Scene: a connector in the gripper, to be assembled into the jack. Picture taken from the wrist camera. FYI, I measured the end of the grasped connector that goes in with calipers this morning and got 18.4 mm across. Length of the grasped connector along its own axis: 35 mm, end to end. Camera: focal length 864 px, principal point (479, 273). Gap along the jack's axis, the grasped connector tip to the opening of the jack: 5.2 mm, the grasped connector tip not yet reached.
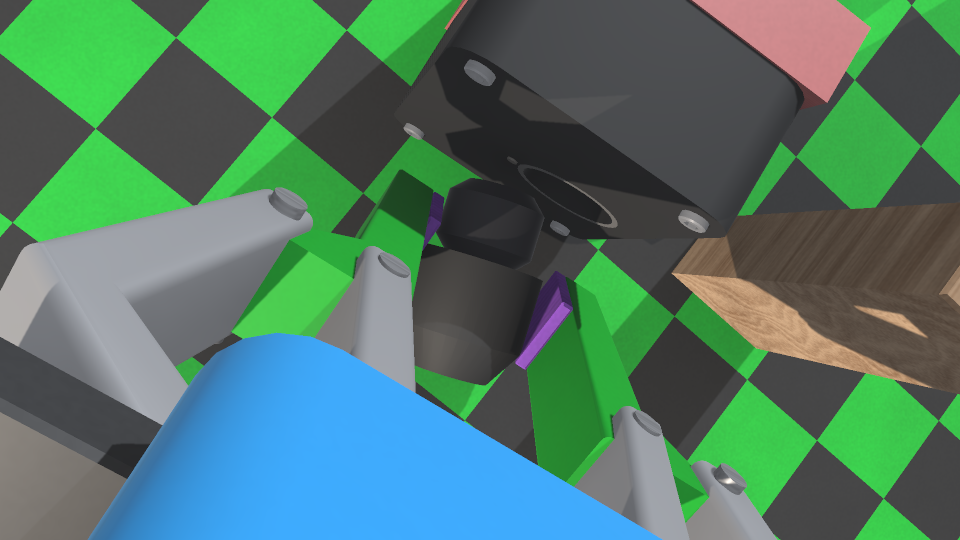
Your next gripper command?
Swing the connector's tail end 14° left and 3° to the near side, pivoting on its leading end. Shift the connector 11.1 mm right. Then push it straight in.
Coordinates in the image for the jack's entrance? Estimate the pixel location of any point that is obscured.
(567, 196)
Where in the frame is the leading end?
(501, 189)
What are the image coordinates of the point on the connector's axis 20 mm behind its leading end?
(469, 292)
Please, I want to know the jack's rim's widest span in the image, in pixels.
103
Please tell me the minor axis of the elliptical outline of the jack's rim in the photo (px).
22
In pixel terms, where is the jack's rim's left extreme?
(523, 169)
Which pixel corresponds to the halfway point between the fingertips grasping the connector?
(479, 264)
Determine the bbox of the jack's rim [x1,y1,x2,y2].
[523, 167, 612, 224]
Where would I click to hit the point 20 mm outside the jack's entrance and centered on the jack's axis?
(511, 288)
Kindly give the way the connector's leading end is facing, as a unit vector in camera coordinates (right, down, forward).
[0.30, -0.95, 0.04]
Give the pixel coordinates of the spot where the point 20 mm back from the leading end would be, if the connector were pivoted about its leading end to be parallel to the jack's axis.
(444, 281)
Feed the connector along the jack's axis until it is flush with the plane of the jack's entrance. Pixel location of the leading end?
(516, 165)
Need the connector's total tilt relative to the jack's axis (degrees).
14
